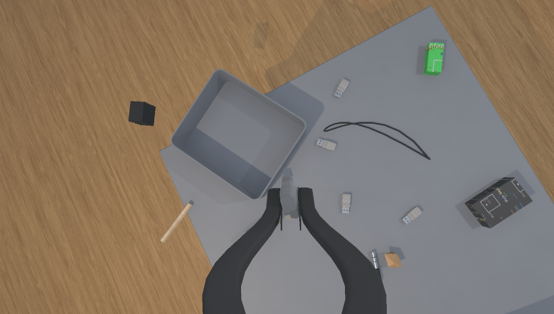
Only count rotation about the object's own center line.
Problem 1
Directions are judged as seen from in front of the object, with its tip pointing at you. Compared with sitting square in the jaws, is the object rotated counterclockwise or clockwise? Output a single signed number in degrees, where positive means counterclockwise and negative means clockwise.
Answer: -13
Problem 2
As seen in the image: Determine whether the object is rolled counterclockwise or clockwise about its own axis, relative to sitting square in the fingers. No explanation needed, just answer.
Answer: counterclockwise
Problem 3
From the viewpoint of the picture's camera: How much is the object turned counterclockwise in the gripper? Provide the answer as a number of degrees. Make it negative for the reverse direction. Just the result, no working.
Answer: 13
